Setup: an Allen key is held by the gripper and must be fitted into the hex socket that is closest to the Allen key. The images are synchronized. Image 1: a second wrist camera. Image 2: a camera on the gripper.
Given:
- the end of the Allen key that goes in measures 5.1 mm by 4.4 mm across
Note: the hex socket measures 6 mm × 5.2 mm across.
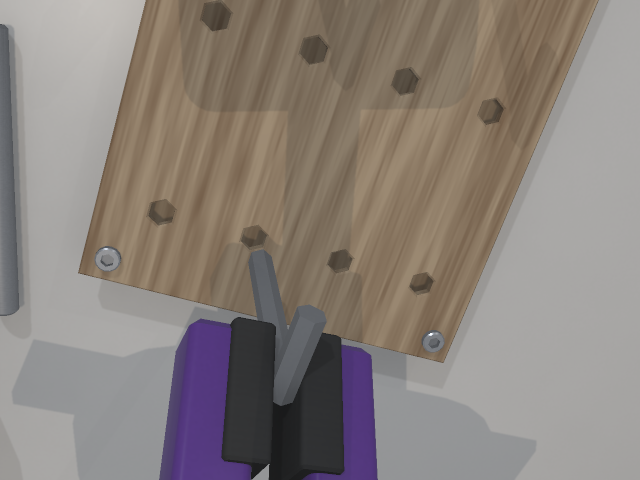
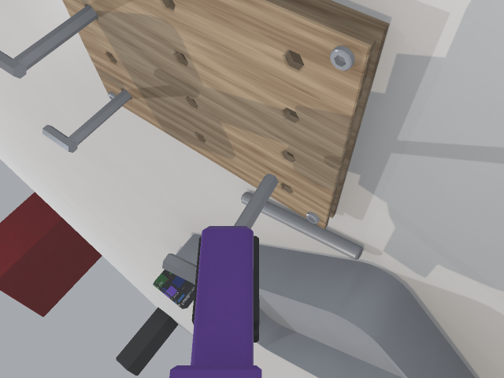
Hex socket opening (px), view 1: (253, 238)
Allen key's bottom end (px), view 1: (259, 258)
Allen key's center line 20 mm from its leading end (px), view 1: (270, 312)
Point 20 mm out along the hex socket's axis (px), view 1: (259, 270)
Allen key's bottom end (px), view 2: (272, 178)
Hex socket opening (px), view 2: (288, 157)
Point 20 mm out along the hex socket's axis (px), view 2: (253, 199)
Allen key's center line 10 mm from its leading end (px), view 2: (258, 201)
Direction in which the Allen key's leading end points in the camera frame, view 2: [0.45, -0.73, 0.51]
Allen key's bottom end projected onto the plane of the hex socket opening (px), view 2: (289, 156)
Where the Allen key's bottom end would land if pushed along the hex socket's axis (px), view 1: (256, 242)
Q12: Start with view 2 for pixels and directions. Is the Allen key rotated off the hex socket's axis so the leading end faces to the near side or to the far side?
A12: Far side
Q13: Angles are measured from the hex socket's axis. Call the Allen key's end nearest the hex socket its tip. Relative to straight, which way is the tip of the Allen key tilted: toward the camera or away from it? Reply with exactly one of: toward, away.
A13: away
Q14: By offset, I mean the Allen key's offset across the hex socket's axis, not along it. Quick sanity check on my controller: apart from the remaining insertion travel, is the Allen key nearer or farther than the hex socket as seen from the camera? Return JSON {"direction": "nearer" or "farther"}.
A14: {"direction": "nearer"}
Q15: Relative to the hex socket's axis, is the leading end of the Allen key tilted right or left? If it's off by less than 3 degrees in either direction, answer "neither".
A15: Left
